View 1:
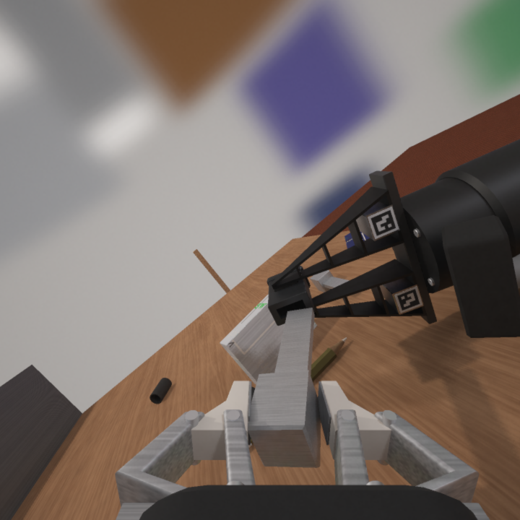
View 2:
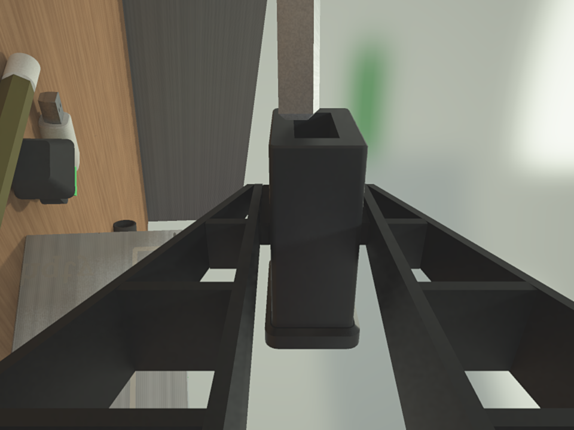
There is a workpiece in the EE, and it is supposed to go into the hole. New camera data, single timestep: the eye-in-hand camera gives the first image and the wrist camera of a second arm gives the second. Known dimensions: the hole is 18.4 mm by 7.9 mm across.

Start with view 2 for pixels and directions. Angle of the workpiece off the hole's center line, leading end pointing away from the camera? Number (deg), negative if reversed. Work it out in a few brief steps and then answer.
If it were straight, the workpiece would be seen about 76° from end-on
It's seen about 86° from end-on
Its rear end leans 86 - 76 = 10° away from the camera, so its leading end points towards the camera
Final answer: -10

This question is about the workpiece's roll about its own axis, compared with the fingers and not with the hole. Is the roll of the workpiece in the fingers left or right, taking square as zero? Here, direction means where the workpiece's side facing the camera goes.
right

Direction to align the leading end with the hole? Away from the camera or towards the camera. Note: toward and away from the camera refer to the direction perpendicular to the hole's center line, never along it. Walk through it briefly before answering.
View 2: leading end at (300, 117), hole at (314, 124)
View 1: leading end at (301, 312), hole at (291, 309)
Let g be the gap along the axis, d the offset away from view 2's camera, and s the offset to the right in view 2
s ≈ -2.6 mm
In view 2 it looks 1.2 mm out along the axis: 0.97 g + 0.26 d = 1.2
In view 1 it looks 5.9 mm across the axis (right is positive): -0.97 d - 0.25 s = 5.9
Solving: g = 2.7 mm, d = -5.4 mm
Final answer: away

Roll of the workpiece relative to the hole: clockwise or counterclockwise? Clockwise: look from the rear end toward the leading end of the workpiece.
clockwise

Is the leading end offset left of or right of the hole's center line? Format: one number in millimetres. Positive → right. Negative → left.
-2.6

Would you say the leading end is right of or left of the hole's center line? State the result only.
left
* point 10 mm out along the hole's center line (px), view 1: (292, 317)
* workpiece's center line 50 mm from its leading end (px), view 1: (292, 371)
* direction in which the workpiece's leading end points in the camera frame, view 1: [0.21, -0.41, 0.89]
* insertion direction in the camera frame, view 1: [0.05, -0.34, 0.94]
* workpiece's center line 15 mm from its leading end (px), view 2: (300, 27)
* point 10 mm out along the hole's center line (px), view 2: (315, 70)
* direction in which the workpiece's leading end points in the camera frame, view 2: [0.01, 0.96, 0.28]
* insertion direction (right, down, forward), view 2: [0.00, 0.89, 0.45]
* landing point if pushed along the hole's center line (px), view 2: (300, 131)
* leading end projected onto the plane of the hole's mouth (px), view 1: (300, 310)

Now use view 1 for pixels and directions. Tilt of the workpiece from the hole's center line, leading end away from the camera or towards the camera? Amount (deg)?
towards, 3°

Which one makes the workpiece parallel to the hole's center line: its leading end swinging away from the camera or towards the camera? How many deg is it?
away, 3°
